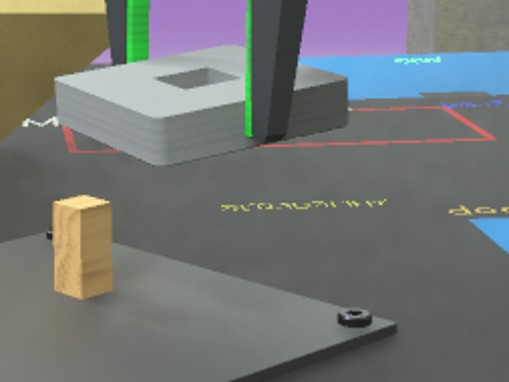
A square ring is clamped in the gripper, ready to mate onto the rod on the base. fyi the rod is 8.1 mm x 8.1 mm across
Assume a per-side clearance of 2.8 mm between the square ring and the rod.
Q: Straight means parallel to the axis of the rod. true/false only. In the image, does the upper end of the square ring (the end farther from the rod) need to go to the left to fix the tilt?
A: false
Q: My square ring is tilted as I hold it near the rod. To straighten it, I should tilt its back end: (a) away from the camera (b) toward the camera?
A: a
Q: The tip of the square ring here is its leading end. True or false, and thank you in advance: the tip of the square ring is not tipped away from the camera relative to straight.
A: False
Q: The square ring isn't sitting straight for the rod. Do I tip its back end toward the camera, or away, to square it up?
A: Away
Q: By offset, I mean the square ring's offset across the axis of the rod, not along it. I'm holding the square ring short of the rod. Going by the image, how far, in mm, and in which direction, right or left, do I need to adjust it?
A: 23.8 mm, left
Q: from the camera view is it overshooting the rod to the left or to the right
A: to the right
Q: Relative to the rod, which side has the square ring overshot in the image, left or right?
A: Right
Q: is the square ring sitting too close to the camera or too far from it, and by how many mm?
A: too far from the camera, 23.0 mm
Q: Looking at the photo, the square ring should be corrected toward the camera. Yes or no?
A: Yes
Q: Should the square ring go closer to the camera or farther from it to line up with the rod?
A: Closer
